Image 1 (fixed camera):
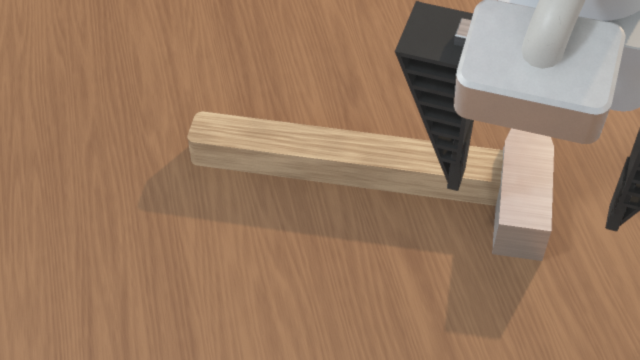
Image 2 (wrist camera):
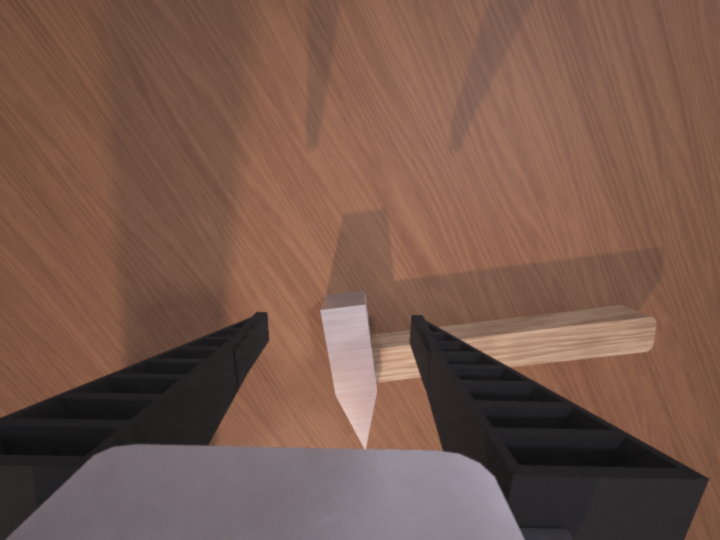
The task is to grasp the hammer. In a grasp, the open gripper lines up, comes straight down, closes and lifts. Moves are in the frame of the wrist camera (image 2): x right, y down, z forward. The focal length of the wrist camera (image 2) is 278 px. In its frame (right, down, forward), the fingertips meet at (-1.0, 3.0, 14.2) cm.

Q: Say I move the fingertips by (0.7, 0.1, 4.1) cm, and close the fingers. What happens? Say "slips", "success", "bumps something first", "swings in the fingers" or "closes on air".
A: success

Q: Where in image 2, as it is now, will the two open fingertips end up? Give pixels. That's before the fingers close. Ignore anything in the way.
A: (300, 315) and (410, 317)

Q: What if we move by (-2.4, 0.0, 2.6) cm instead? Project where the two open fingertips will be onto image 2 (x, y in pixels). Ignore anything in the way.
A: (244, 317) and (363, 320)

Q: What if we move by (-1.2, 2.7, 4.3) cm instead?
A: (271, 354) and (379, 356)

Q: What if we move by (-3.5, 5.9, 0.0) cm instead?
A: (199, 442) and (341, 445)

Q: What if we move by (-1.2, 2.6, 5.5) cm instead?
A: (276, 347) and (378, 349)
